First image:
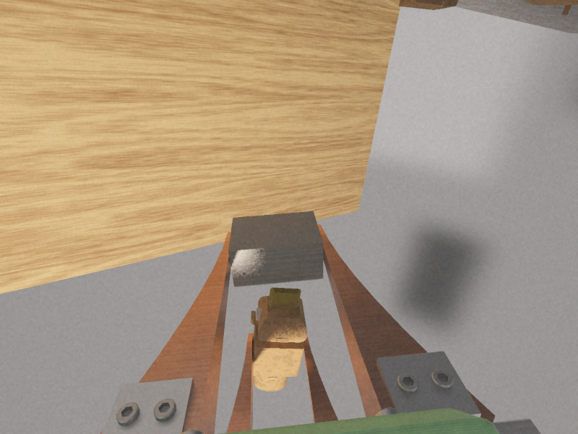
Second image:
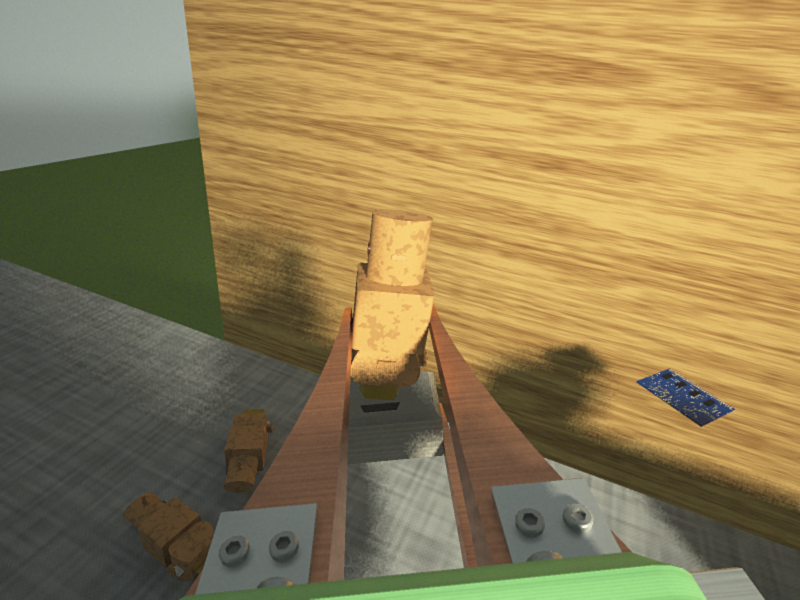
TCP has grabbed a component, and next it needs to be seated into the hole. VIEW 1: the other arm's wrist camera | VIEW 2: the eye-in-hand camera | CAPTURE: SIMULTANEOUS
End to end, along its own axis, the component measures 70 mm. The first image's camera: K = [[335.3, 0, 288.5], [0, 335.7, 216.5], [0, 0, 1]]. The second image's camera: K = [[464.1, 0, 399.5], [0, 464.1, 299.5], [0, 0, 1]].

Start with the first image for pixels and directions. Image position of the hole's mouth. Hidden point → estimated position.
(285, 276)
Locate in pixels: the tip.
(286, 290)
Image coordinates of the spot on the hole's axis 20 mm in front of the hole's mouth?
(287, 308)
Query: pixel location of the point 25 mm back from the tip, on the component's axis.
(279, 327)
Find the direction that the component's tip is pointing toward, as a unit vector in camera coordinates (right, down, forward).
[0.14, -0.86, -0.49]
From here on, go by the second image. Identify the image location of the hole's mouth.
(380, 407)
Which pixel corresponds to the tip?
(378, 396)
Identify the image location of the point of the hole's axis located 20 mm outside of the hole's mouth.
(375, 365)
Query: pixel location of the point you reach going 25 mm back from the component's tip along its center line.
(386, 339)
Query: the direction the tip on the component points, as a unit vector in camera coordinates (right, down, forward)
[-0.13, 0.89, 0.44]
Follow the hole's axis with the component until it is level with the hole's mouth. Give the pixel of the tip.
(380, 410)
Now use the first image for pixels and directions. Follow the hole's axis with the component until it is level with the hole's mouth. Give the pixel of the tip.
(285, 278)
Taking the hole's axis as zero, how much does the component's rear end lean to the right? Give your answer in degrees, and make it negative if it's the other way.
-10.9
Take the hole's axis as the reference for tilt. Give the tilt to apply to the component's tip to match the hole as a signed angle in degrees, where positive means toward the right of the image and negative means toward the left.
-10.9°
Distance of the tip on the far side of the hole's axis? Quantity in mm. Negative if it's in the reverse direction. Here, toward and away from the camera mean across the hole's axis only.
-1.9
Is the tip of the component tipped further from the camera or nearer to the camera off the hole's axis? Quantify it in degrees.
1.2° nearer
